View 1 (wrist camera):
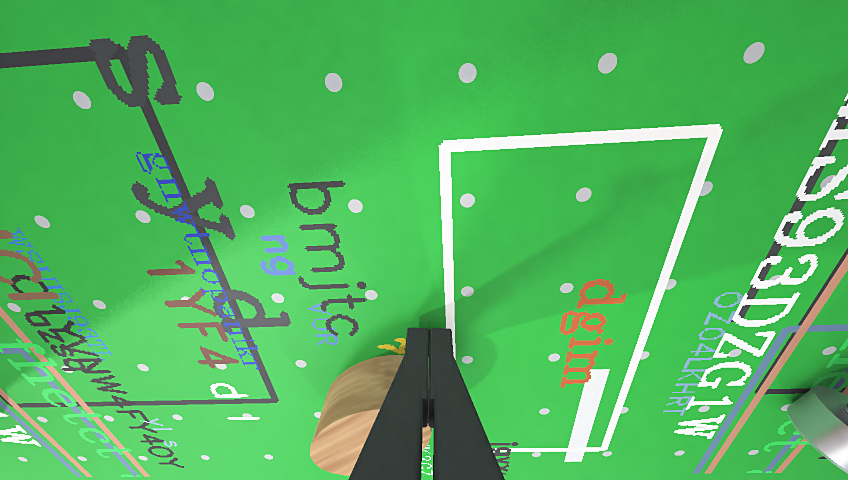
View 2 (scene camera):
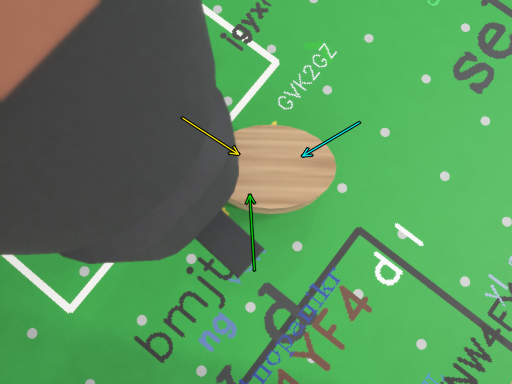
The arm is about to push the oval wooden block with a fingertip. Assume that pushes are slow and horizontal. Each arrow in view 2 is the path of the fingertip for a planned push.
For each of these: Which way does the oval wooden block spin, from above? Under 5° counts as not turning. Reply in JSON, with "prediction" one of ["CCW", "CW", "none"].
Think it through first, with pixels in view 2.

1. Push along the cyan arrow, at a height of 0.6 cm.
Center of mass: (270, 171)
Path: (359, 122) to (302, 155)
The line of the push goes through the center of mass.
That leaves almost no lever to turn it.
Answer: {"prediction": "none"}
